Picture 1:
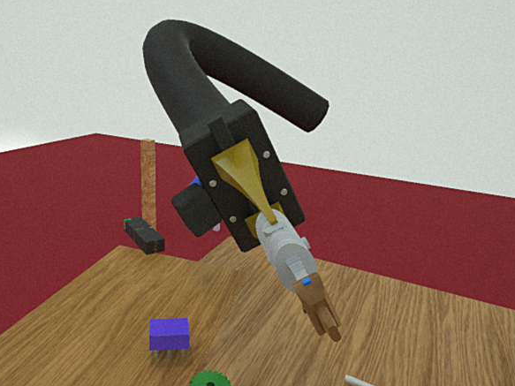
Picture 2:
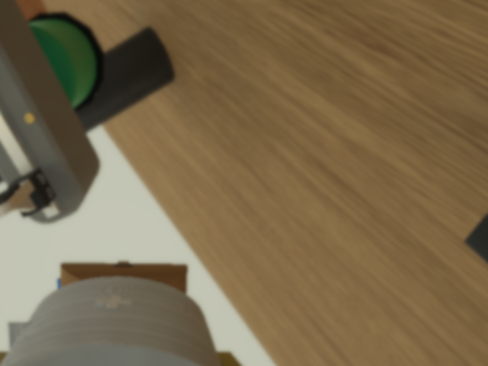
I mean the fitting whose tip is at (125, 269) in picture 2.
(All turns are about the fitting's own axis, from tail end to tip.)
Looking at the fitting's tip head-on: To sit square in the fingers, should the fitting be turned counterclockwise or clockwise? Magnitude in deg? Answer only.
0°
